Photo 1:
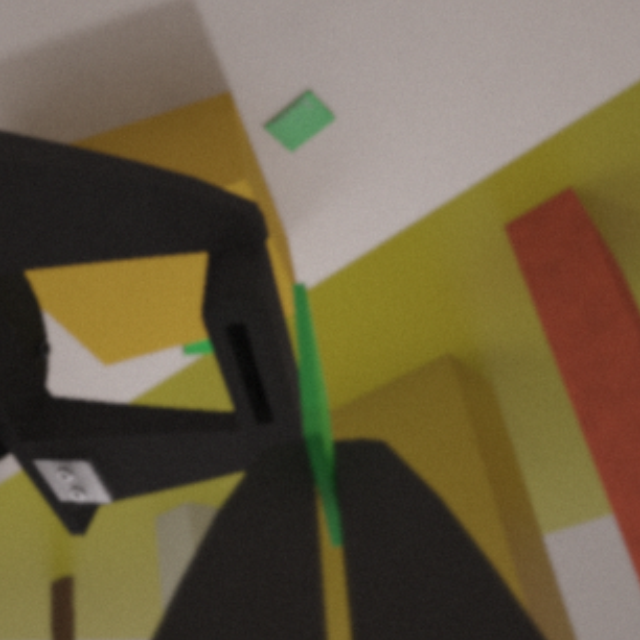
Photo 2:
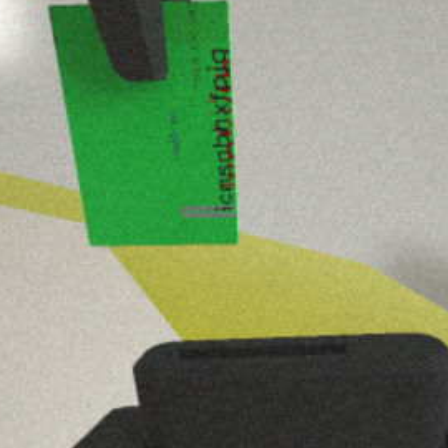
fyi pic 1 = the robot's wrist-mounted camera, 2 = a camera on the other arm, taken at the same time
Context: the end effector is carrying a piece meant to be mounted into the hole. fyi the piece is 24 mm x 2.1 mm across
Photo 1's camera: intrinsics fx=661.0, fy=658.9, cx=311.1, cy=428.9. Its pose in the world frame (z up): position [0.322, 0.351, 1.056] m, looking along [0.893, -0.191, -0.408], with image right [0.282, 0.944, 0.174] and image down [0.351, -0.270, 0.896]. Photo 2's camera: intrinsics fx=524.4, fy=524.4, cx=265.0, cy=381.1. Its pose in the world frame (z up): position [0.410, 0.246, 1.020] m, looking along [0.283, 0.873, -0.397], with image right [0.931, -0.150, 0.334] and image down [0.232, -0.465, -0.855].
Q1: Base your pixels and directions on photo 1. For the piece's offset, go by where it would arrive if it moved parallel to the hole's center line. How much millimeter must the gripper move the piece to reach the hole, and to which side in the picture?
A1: 10.9 mm to the left
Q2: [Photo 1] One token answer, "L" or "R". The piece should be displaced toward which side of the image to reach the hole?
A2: L
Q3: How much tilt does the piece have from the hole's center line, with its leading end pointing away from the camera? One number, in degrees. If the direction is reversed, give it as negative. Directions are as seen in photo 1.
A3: -1
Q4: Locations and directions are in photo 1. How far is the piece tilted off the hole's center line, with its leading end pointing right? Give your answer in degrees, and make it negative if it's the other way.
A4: -1
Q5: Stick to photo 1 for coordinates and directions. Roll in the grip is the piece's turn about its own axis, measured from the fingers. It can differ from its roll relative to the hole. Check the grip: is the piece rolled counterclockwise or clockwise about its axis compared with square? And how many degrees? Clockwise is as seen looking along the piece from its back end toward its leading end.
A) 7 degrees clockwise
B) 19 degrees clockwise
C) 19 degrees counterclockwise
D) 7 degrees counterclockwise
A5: D
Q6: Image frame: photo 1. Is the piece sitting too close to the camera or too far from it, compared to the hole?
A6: Too close
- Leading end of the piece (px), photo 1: (310, 343)
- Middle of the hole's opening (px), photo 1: (250, 377)
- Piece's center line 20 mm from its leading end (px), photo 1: (320, 430)
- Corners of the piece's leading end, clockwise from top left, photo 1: (291, 283), (305, 281), (327, 395), (315, 397)
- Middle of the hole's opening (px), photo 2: (261, 350)
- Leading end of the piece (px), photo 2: (165, 244)
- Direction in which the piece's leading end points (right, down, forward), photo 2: [0.02, 0.88, 0.47]
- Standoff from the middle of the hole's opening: 13.2 mm
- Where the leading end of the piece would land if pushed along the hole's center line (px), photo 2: (175, 320)
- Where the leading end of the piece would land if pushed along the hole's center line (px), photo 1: (306, 299)
